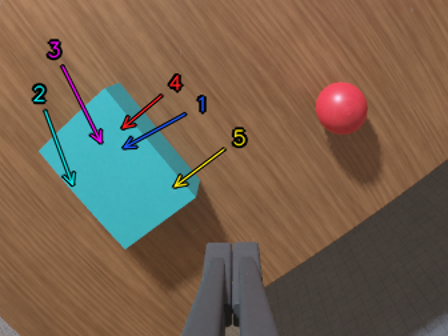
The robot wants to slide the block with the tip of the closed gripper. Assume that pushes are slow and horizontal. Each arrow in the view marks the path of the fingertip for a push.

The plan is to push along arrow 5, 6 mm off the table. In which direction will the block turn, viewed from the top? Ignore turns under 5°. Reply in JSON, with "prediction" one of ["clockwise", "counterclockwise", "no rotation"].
{"prediction": "clockwise"}
